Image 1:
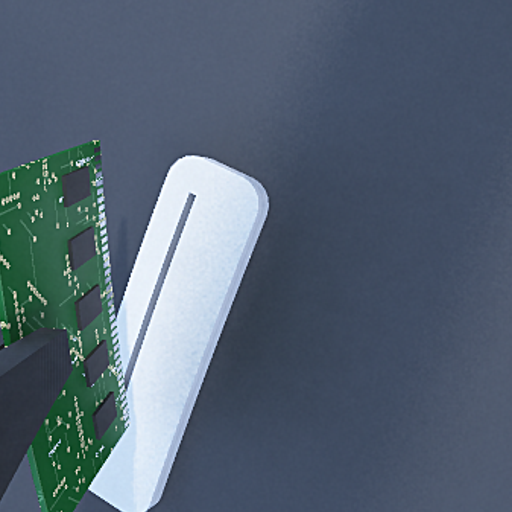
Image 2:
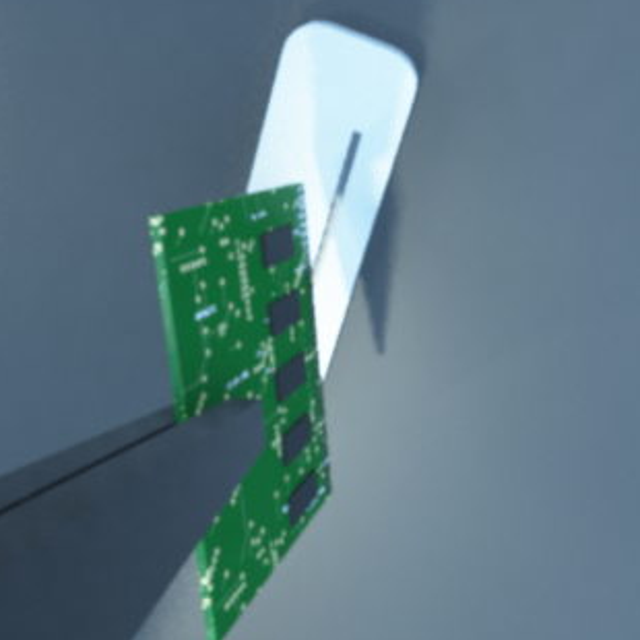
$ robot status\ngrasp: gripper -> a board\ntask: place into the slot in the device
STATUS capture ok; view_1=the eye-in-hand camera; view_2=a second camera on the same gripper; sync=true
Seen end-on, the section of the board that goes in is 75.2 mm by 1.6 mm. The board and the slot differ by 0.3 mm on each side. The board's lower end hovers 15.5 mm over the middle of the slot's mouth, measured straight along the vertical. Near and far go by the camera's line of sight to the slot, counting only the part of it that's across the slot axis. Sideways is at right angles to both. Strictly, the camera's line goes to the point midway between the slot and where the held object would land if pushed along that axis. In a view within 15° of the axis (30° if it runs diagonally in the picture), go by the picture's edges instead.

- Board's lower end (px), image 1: (109, 290)
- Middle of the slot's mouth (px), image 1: (145, 323)
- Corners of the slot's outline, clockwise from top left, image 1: (188, 196), (194, 199), (111, 437), (106, 433)
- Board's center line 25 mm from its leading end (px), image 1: (69, 327)
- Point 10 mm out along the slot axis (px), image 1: (126, 329)
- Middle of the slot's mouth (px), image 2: (314, 275)
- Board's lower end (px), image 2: (315, 344)
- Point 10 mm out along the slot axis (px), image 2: (307, 293)
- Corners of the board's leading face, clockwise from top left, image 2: (298, 188), (305, 188), (332, 485), (325, 485)
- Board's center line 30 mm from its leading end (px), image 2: (251, 394)
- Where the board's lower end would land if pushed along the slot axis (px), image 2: (326, 312)
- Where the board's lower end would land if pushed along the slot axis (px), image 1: (141, 284)
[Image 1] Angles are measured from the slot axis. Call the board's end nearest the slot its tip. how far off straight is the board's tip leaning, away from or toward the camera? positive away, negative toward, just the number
+8°
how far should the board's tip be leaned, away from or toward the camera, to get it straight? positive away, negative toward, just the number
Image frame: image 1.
-8°
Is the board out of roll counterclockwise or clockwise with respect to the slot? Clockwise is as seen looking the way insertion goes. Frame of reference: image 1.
Counterclockwise
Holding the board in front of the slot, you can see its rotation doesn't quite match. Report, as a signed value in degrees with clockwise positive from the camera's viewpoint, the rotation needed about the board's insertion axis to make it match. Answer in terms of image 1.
+22 degrees
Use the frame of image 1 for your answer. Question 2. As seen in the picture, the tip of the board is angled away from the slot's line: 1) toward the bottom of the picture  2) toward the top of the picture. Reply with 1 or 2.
2
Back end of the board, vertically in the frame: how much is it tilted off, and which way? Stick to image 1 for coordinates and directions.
15°, down
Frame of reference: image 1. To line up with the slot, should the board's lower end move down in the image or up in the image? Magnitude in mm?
Down, 10.5 mm
